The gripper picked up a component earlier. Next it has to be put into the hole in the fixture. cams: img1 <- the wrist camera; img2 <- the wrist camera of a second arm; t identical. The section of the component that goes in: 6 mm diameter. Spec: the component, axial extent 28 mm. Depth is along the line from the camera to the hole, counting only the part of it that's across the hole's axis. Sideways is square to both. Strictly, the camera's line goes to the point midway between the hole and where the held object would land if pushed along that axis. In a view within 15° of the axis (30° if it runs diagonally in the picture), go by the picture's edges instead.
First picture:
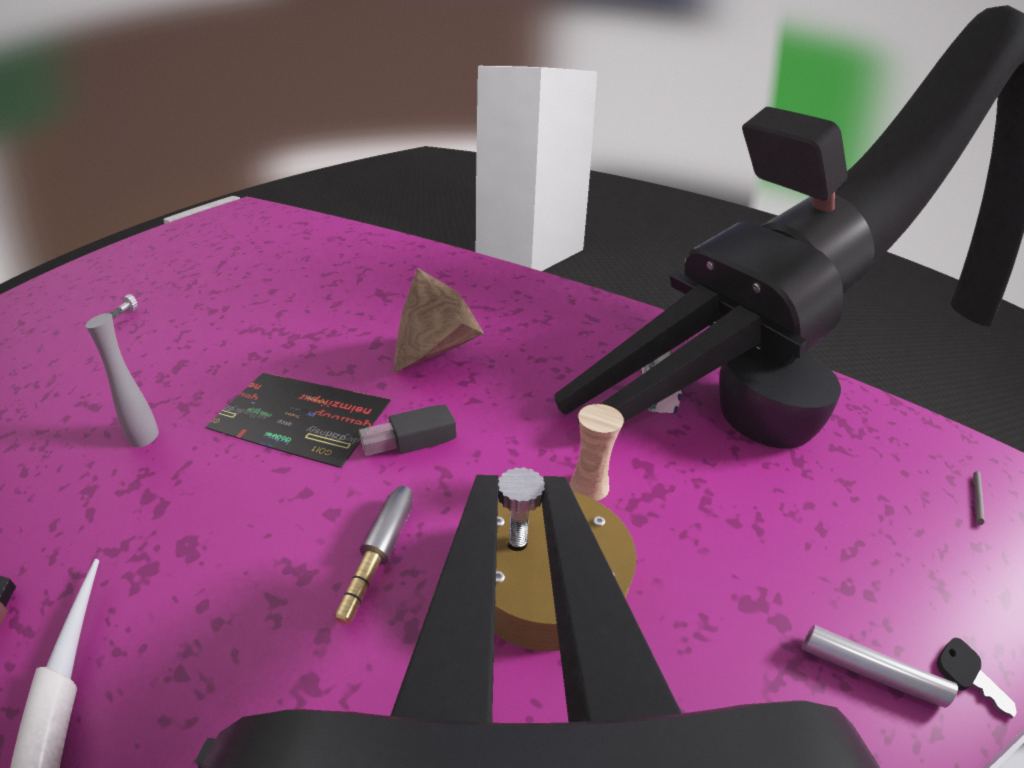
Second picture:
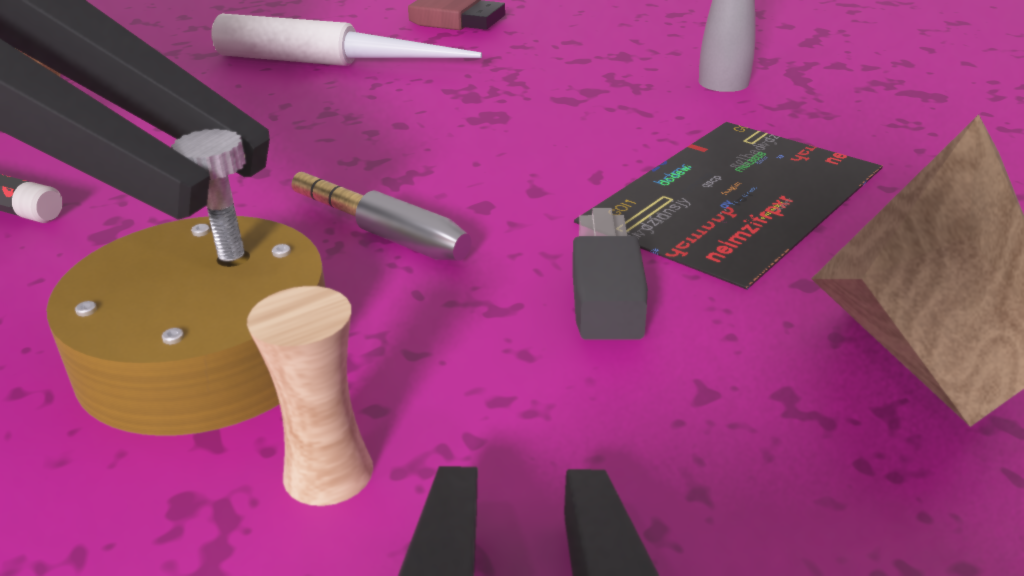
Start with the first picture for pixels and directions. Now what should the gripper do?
It's lined up and straight, so slide it straight in.
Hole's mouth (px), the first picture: [516, 542]
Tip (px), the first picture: [517, 540]
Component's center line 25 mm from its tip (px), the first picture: [521, 489]
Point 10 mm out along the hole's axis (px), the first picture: [518, 523]
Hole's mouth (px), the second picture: [233, 258]
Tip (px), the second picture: [231, 254]
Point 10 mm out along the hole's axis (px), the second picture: [224, 219]
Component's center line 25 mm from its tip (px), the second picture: [208, 154]
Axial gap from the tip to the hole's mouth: 1.1 mm
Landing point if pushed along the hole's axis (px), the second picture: [232, 258]
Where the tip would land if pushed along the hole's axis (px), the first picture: [517, 542]
